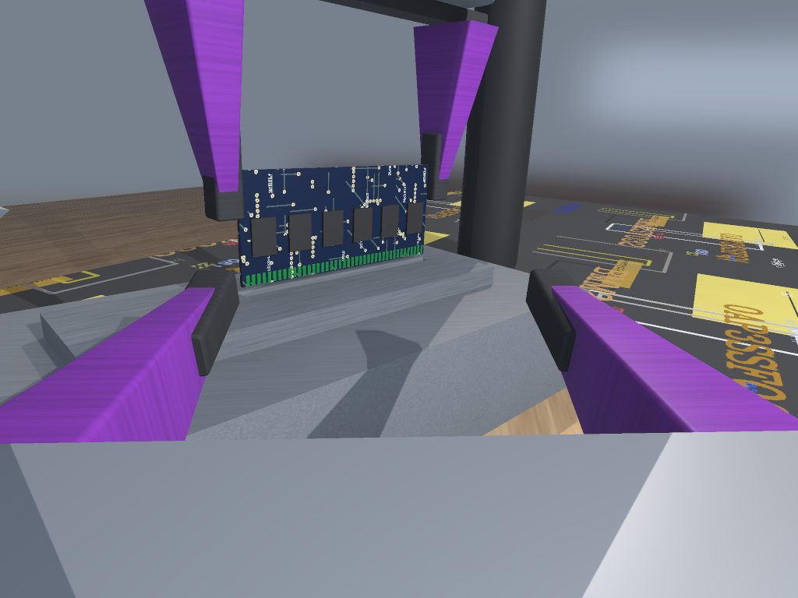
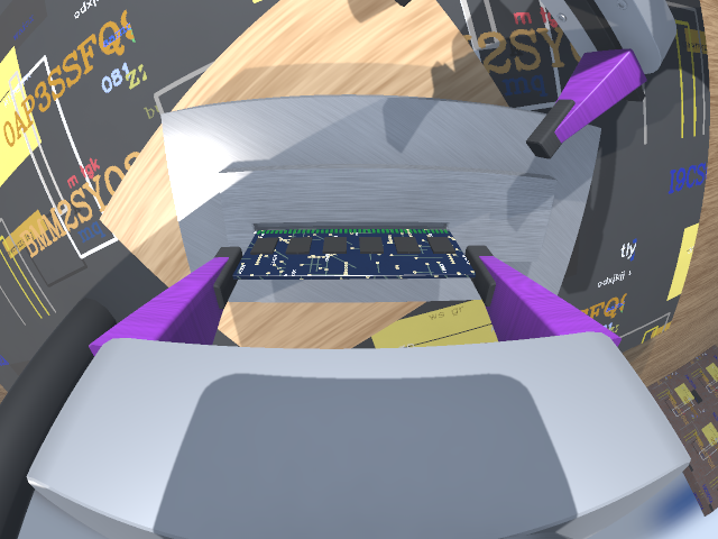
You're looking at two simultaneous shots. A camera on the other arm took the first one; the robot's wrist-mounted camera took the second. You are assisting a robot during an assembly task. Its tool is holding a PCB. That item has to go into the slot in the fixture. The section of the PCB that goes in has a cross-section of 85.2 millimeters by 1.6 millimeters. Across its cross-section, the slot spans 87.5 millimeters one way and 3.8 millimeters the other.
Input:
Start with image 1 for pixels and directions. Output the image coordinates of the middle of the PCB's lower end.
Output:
(344, 268)

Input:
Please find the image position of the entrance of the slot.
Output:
(347, 273)

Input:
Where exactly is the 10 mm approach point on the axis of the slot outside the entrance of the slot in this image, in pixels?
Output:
(348, 248)

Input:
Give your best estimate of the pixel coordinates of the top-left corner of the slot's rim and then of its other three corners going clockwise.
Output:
(240, 293), (423, 257), (429, 259), (246, 296)

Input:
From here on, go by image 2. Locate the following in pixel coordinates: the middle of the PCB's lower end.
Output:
(353, 230)

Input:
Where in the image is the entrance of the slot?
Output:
(350, 227)

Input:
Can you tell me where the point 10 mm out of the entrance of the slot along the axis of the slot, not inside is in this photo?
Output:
(350, 237)

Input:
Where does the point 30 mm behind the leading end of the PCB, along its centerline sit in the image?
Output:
(354, 265)

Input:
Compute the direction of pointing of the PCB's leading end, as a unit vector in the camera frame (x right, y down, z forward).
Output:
[-0.04, -0.50, 0.86]

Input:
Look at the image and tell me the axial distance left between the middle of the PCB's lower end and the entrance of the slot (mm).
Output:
2.3 mm

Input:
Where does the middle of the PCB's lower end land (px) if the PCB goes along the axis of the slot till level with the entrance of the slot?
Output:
(353, 228)

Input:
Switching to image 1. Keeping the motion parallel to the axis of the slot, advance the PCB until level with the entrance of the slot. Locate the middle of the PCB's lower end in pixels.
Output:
(344, 273)

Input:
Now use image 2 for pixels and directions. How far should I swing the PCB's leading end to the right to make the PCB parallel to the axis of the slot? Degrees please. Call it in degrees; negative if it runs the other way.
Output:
0

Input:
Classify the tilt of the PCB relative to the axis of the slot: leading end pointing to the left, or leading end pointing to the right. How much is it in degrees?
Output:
0°

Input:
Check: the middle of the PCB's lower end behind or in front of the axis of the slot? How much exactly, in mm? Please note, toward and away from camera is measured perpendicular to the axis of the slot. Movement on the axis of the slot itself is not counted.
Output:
Behind, 0.6 mm
